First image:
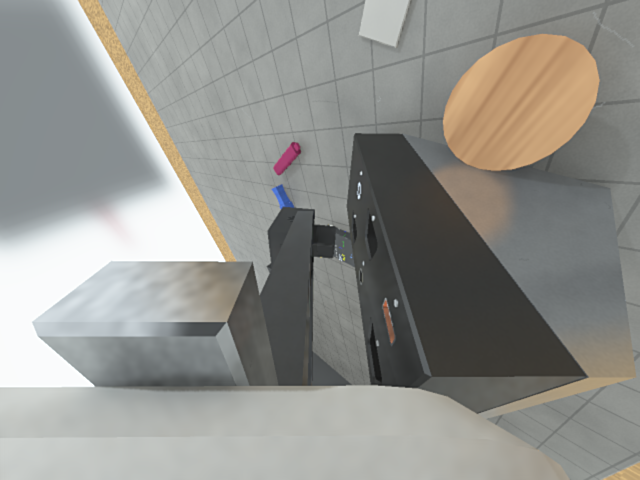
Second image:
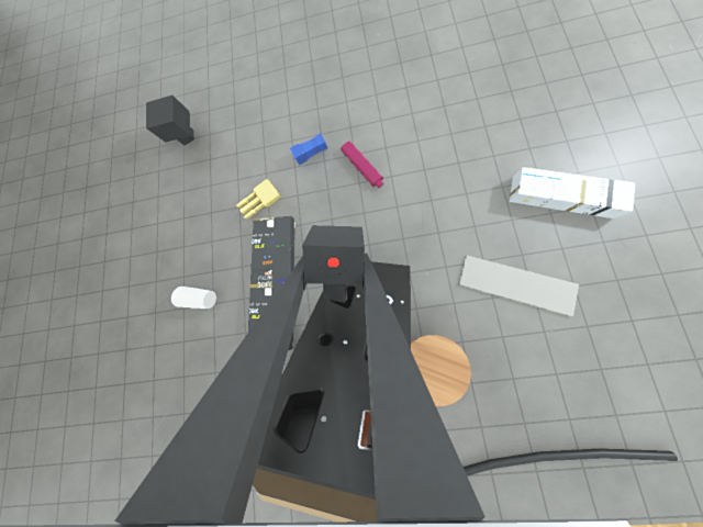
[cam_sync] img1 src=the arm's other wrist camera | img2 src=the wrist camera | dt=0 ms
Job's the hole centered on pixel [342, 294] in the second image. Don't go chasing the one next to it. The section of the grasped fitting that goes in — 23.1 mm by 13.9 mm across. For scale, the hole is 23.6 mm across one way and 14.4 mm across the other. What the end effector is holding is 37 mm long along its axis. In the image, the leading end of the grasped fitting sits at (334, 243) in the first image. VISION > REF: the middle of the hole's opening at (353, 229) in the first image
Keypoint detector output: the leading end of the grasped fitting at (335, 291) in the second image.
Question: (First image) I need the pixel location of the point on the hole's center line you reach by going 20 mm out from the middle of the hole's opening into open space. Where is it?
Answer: (323, 228)

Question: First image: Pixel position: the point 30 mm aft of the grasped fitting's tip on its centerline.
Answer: (287, 239)

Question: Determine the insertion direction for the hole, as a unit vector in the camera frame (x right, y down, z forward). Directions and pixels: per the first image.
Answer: [1.00, 0.01, 0.01]

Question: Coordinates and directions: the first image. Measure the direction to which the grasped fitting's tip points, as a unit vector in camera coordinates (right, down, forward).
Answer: [0.99, 0.09, -0.06]

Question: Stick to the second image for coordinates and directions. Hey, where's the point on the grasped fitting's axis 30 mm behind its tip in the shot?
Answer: (335, 246)

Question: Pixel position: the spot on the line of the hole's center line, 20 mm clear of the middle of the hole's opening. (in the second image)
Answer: (341, 270)

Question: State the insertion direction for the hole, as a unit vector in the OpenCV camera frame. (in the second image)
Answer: [-0.01, 0.85, 0.53]

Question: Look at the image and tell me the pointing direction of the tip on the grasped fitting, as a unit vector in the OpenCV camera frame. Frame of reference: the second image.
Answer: [-0.04, 0.90, 0.44]

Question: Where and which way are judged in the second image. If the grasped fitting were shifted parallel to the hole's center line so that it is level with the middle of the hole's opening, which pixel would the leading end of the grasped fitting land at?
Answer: (336, 307)

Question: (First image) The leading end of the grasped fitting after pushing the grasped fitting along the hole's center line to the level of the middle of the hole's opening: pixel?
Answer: (355, 243)

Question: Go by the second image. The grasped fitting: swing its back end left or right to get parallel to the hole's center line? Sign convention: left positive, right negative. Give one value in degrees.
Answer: 2

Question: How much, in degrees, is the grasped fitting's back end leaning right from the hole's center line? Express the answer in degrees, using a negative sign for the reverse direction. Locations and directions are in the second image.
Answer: 2

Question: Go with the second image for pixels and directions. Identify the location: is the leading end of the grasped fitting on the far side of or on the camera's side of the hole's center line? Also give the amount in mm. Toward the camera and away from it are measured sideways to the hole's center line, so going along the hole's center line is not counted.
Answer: Camera's side, 12.7 mm

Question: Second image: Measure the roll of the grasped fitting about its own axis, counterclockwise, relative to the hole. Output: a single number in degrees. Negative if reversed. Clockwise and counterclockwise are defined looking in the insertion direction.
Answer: 11

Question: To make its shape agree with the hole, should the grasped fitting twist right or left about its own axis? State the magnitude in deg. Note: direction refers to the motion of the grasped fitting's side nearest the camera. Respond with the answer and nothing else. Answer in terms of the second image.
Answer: Left, 11 deg

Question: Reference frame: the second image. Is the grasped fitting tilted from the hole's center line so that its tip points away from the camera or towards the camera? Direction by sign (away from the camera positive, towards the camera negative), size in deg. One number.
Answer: -6

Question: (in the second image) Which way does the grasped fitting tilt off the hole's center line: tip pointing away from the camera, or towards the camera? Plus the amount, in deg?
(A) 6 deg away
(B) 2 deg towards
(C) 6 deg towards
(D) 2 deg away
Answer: C

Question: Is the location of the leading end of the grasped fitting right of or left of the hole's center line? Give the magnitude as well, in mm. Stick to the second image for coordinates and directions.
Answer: Left, 4.3 mm

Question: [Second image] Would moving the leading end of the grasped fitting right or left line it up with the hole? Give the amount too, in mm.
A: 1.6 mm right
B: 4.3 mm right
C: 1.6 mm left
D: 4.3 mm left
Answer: B

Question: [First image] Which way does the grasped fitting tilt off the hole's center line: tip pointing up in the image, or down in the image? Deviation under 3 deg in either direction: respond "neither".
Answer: Down

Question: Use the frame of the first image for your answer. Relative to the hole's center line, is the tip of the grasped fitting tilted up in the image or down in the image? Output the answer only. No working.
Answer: Down

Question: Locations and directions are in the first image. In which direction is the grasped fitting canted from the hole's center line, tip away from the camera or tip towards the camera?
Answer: Towards

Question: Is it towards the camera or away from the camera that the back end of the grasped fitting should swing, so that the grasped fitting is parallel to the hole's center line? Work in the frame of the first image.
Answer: Towards
